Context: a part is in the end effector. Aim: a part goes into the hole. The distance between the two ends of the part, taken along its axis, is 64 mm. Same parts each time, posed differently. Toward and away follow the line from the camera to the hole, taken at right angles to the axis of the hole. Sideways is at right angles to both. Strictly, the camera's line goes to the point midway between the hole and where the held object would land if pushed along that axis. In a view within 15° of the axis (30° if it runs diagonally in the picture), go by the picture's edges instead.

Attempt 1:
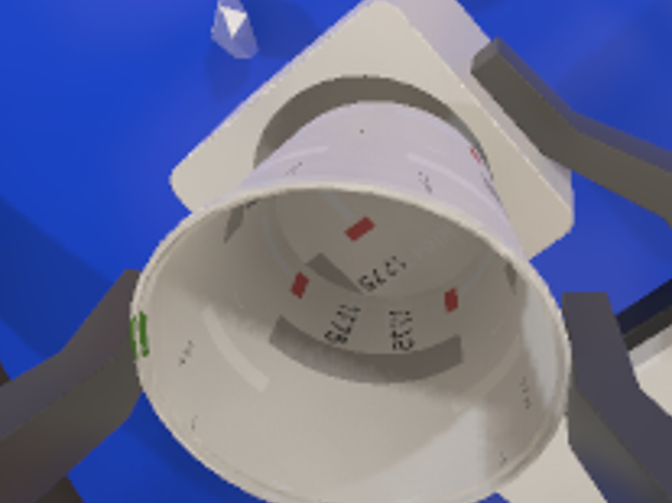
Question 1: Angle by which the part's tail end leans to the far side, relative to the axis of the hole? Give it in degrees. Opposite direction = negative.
0
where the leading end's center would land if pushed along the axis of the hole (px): (385, 196)

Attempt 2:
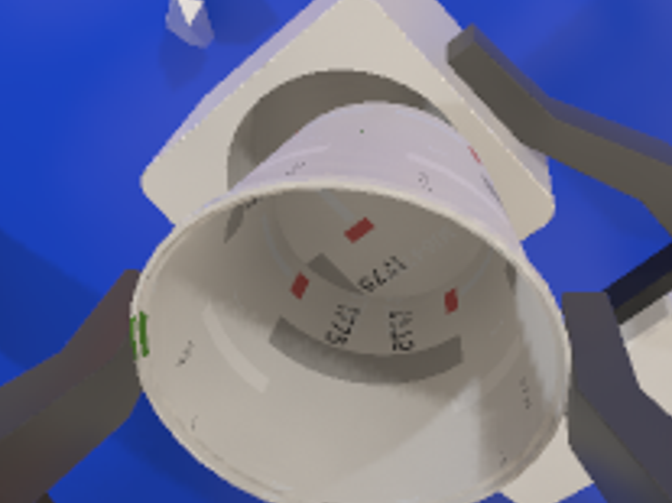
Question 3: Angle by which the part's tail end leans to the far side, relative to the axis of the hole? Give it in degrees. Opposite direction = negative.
0
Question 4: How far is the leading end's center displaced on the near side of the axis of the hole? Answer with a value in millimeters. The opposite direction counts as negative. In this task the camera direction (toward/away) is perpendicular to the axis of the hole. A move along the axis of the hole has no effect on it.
-1.3
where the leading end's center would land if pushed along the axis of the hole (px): (382, 202)

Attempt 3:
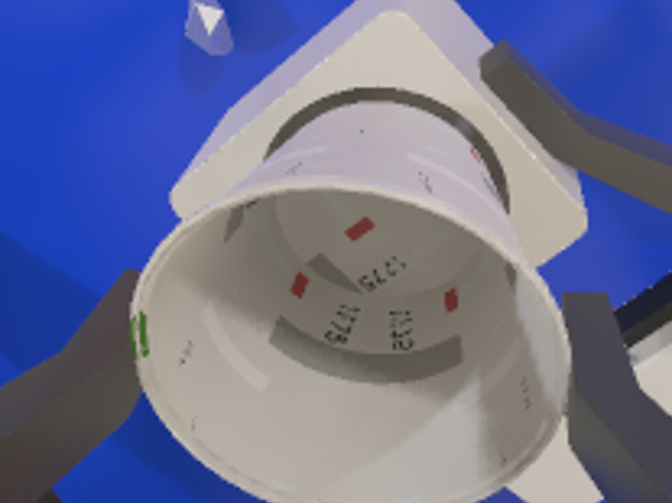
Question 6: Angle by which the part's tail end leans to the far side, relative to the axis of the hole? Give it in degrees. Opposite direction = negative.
0
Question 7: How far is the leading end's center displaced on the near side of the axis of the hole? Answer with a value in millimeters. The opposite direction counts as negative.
0.0
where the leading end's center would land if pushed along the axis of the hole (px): (382, 205)

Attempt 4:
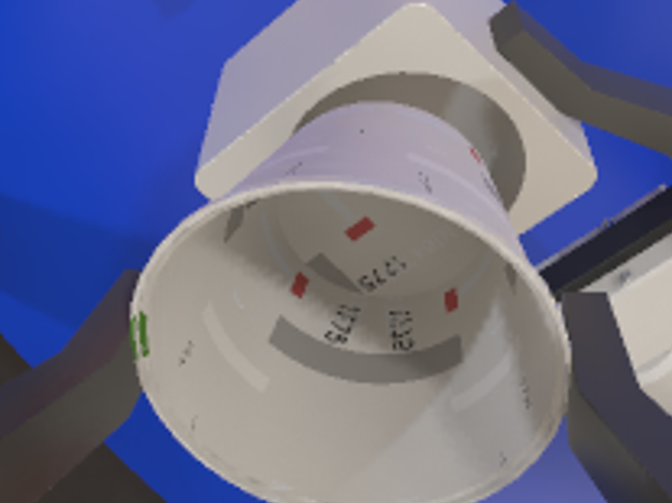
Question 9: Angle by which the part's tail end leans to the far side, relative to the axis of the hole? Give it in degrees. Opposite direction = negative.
-14
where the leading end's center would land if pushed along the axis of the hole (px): (381, 174)

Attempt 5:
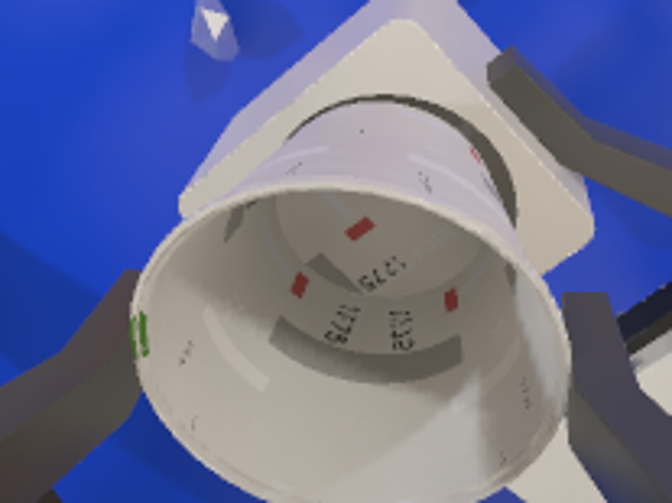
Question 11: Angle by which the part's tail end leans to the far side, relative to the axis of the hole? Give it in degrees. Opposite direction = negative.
0
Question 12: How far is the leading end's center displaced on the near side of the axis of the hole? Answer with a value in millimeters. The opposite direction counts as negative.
+1.4
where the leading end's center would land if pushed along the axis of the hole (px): (382, 205)

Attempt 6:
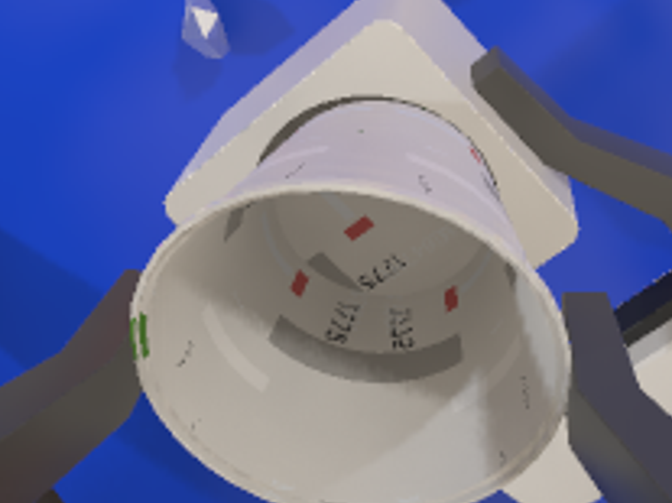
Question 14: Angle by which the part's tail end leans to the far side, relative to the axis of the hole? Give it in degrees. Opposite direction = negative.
0
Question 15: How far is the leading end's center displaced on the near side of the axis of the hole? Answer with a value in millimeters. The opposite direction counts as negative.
+3.0
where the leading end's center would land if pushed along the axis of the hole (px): (382, 202)

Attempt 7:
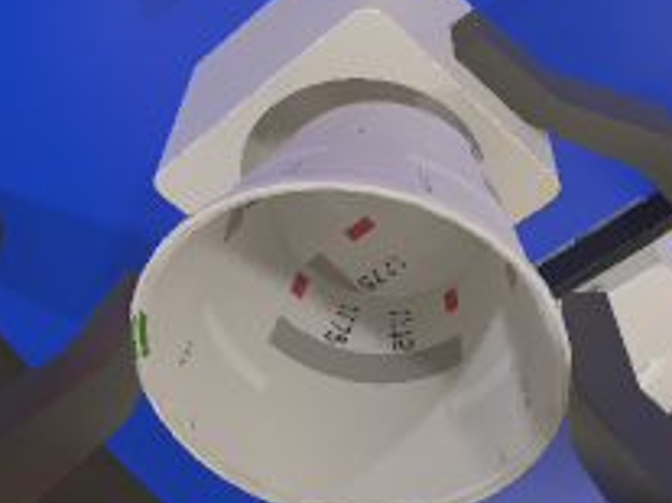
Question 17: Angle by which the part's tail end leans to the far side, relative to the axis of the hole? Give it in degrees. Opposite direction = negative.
-13
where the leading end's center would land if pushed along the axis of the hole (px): (382, 181)

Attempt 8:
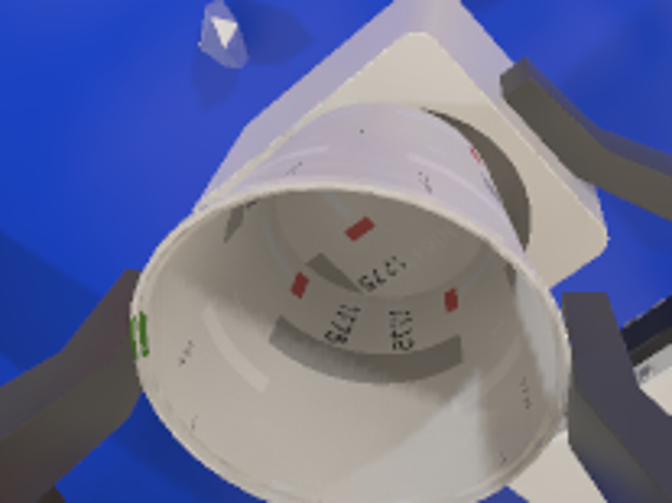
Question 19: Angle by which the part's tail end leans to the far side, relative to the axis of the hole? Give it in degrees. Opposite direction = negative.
0
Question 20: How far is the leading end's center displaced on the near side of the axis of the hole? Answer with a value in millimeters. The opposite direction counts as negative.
+3.7
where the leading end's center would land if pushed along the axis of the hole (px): (382, 205)
